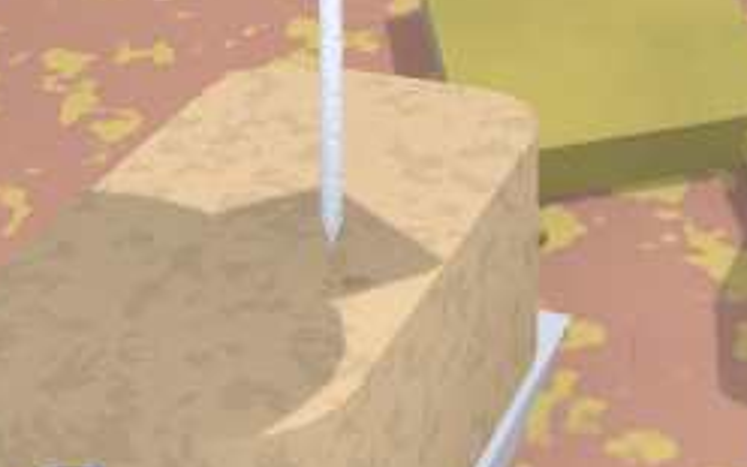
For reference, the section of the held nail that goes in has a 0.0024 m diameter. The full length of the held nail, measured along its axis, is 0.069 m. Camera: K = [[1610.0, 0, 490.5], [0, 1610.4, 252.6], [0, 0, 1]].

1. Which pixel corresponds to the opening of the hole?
[355, 281]
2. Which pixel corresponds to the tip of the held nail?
[331, 243]
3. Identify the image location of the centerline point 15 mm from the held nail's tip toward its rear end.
[331, 125]
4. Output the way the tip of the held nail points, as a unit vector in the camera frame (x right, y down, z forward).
[-0.04, 0.87, 0.48]
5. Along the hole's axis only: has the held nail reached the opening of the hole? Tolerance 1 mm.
yes
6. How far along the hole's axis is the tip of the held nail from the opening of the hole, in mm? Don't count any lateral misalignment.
0.5 mm
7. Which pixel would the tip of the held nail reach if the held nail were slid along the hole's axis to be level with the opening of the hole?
[332, 247]
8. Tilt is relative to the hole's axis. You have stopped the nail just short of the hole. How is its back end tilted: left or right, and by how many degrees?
Right, 3°
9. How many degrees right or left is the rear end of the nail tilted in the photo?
3° right.
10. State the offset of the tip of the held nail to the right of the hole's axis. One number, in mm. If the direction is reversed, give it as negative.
-2.4
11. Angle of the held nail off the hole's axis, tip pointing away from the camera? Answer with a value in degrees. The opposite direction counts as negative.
-2
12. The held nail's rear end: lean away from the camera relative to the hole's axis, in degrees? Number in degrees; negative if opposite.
2
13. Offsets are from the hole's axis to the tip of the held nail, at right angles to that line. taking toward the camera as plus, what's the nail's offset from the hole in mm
-7.8 mm
